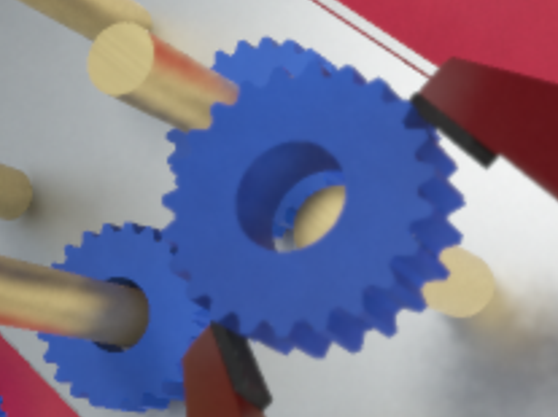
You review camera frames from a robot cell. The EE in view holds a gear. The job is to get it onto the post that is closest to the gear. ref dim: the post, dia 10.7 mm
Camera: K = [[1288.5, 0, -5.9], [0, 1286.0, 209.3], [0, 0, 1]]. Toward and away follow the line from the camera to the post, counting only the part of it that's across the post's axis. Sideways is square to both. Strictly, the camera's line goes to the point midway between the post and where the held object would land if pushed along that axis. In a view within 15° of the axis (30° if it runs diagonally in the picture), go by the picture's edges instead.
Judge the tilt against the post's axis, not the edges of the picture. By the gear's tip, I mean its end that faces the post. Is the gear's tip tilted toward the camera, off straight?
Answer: Yes.
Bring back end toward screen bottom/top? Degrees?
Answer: Toward screen bottom, 6.6°
